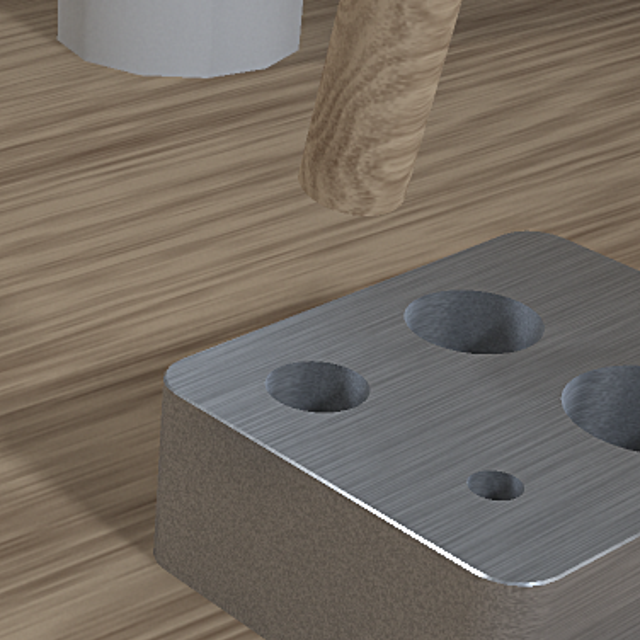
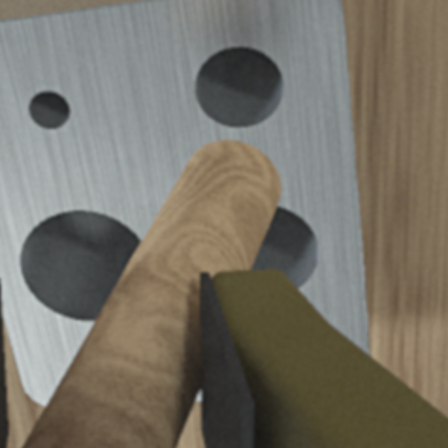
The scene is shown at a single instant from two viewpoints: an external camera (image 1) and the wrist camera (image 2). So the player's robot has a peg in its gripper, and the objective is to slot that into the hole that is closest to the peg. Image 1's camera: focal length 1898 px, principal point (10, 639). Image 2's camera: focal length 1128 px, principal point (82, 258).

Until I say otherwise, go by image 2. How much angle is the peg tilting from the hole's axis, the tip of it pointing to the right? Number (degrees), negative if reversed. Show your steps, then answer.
Tip at (232, 184)
50 mm back along its center line: (138, 372)
If it were straight, that would be at (216, 382)
The difference has a component of 79.2 px to the left
At about 8.2 px/mm, that's 79.2 / 8.2 = 9.7 mm
Its tail end leans asin(9.7 / 50) = 11° that way, so its tip points to the right
Final answer: 11

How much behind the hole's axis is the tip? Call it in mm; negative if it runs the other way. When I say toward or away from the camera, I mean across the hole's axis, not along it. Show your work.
Image 2: tip at (232, 184), hole at (239, 88)
Image 1: tip at (352, 184), hole at (317, 386)
Let g be the gap along the axis, d the offset away from image 2's camera, and s the offset to the right in image 2
s ≈ 0.1 mm
In image 2 it looks 15.2 mm out along the axis: 0.41 g + 0.91 d = 15.2
In image 1 it looks 29.1 mm out along the axis: 0.88 g + 0.29 d + 0.39 s = 29.1
Solving: g = 32.3 mm, d = 2.1 mm
Final answer: 2.1

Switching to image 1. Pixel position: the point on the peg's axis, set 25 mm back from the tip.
(393, 25)

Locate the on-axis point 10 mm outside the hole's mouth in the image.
(324, 328)

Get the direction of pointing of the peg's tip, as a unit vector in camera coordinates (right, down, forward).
[-0.09, 0.68, 0.73]

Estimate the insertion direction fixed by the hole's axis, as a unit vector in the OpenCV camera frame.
[0.00, 0.80, 0.60]

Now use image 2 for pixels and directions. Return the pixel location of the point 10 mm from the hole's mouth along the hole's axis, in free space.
(237, 111)

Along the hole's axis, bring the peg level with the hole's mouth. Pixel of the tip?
(238, 98)

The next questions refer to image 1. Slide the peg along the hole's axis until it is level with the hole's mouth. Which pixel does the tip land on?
(328, 383)

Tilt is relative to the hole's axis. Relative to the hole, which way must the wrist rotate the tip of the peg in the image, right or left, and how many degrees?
Right, 7 degrees

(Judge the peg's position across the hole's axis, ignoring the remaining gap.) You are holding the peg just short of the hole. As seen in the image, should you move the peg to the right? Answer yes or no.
No

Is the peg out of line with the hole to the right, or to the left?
right
